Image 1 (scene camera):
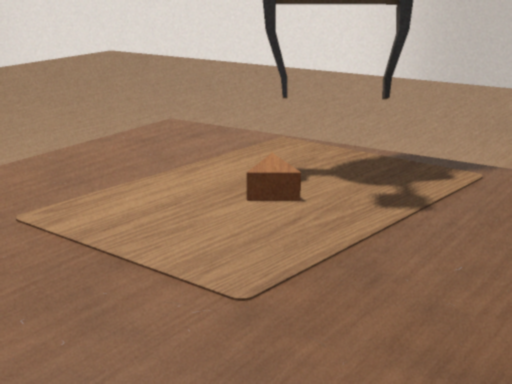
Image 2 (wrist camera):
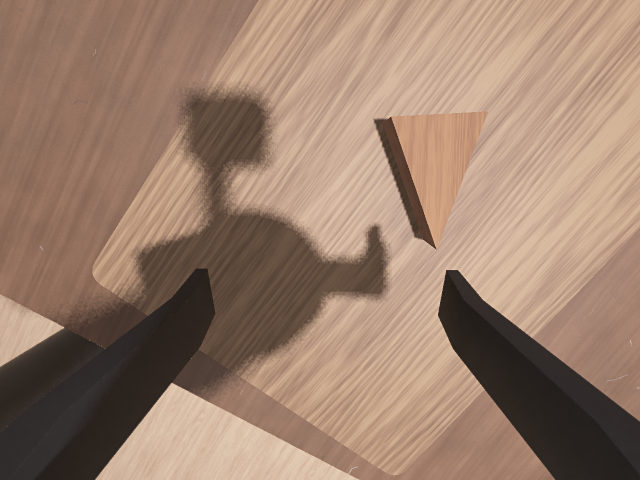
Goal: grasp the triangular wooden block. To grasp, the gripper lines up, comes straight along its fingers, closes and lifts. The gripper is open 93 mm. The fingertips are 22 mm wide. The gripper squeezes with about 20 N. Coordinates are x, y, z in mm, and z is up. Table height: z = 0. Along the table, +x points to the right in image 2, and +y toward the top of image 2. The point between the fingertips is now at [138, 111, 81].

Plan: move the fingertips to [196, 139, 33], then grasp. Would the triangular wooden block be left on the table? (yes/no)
yes

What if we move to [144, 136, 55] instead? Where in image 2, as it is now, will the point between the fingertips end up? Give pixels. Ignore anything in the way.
[337, 222]

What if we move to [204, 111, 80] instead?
[487, 292]

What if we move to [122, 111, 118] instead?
[270, 337]

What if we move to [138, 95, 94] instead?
[325, 344]

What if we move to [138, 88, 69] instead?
[325, 331]

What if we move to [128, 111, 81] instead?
[299, 292]

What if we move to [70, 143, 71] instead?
[163, 210]

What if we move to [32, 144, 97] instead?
[18, 217]
